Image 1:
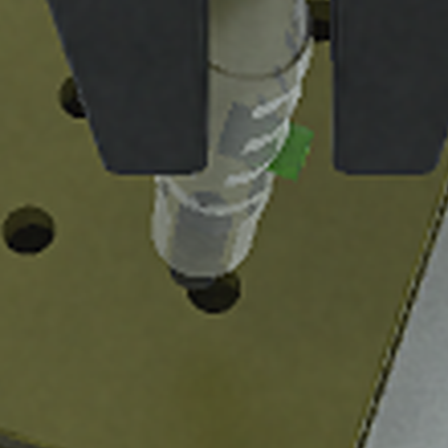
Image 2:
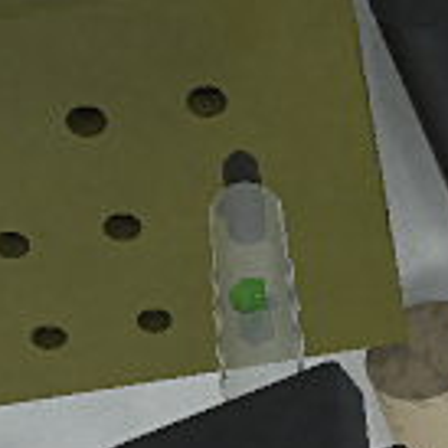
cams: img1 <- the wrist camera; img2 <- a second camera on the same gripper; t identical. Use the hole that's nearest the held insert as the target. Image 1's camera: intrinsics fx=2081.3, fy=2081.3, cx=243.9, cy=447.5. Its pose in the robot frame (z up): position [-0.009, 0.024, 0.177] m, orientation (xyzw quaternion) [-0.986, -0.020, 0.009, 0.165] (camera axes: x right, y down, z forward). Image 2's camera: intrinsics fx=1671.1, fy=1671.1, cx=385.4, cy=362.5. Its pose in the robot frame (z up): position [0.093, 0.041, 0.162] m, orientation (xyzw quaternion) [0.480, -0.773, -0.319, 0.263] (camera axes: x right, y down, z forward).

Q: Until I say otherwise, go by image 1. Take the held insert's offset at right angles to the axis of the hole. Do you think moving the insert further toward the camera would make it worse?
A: Yes
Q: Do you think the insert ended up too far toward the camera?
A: Yes
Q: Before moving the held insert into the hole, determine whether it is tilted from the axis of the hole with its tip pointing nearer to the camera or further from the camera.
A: Further
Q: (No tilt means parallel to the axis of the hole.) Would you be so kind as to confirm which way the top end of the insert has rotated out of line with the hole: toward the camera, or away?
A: Toward
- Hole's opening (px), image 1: (214,288)
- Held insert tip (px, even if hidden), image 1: (192,272)
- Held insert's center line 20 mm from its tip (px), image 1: (213,180)
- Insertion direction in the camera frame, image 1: [0.01, 0.33, 0.95]
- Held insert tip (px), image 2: (239,159)
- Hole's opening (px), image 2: (206,101)
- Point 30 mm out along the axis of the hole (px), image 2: (215,293)
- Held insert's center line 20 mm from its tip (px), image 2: (252,271)
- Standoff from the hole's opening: 10.2 mm
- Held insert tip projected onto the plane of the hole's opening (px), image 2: (236,99)
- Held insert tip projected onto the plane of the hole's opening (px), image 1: (197,321)
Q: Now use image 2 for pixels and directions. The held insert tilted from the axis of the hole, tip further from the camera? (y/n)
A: Yes
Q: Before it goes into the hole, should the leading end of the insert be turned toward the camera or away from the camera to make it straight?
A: toward
